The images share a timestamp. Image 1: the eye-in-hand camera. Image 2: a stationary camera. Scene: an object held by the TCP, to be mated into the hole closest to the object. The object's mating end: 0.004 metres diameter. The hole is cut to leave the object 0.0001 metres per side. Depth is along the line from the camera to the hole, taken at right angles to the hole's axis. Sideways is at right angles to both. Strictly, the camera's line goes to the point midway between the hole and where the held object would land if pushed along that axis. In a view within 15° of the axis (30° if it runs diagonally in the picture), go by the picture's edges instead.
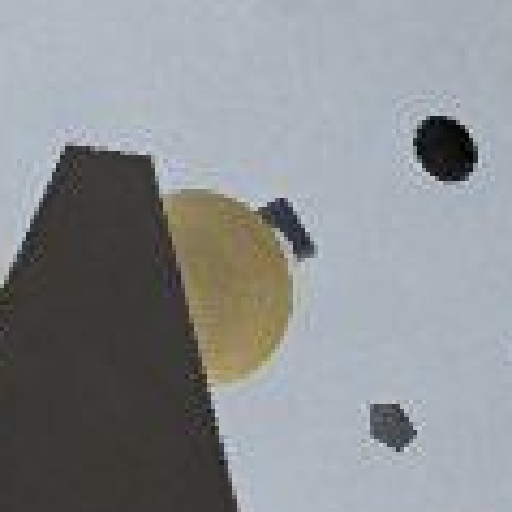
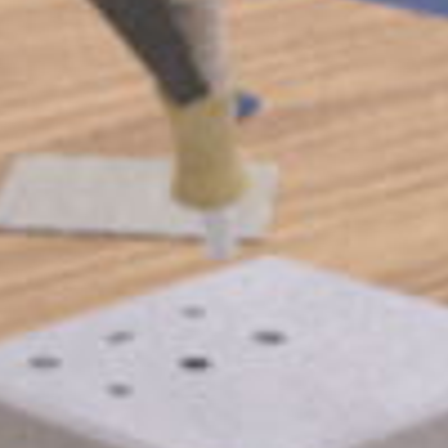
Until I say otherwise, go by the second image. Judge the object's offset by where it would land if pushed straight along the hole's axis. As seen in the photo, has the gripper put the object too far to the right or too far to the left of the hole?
It has put it too far to the right.

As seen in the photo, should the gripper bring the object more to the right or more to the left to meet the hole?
It should bring it more to the left.

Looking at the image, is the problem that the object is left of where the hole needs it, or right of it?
It's right of it.

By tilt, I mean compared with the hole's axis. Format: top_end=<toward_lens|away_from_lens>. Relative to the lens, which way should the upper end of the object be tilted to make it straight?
top_end=away_from_lens

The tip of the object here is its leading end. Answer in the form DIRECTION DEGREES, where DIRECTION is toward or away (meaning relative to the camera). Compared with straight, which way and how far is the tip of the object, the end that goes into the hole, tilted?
away 18

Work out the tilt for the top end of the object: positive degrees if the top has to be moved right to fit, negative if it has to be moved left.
+8°

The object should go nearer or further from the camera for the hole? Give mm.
Nearer, 2.3 mm.
